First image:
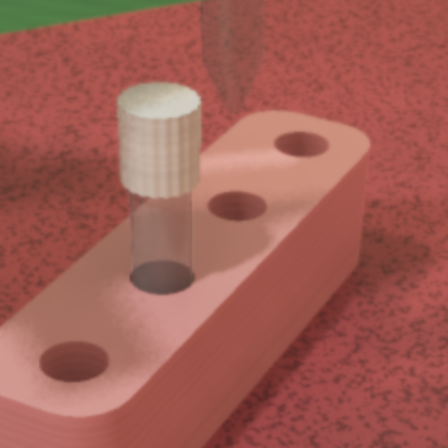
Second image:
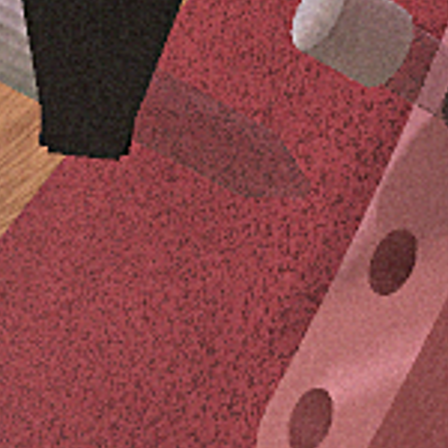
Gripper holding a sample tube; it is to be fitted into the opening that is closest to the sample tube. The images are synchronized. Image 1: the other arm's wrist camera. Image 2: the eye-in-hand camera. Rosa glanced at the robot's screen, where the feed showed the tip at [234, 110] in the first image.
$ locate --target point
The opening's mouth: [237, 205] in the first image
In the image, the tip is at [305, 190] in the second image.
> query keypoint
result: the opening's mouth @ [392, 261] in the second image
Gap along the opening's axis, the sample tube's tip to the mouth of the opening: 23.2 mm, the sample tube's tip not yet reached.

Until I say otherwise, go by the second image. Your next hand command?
Swing the sample tube's tail end 3° down in the image, pivoting on its tip. Move the sample tube 4.9 mm down in the image and 1.0 mm towards the camera. Then slide it straight in.
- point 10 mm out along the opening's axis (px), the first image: [238, 161]
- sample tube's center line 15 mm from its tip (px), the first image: [232, 34]
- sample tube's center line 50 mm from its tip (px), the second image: [57, 56]
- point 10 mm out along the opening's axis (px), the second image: [352, 243]
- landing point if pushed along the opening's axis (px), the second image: [400, 235]
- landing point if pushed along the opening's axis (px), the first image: [231, 217]
